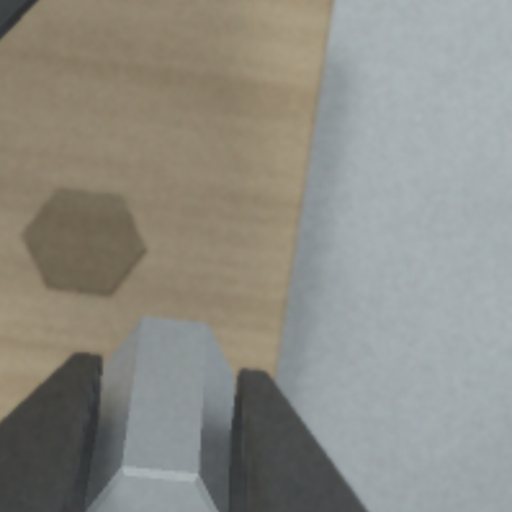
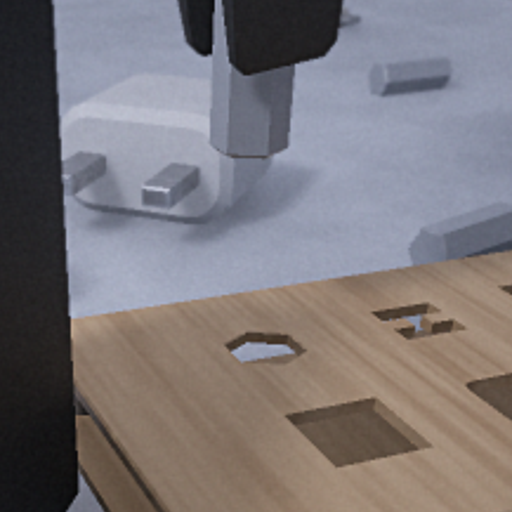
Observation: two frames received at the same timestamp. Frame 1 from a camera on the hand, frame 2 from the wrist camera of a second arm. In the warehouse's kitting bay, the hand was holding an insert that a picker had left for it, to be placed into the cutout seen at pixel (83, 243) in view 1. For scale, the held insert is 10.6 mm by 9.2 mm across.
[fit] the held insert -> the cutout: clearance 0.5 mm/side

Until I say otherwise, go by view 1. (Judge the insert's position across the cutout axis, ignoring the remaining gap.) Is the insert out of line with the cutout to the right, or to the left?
right
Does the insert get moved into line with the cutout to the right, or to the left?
left
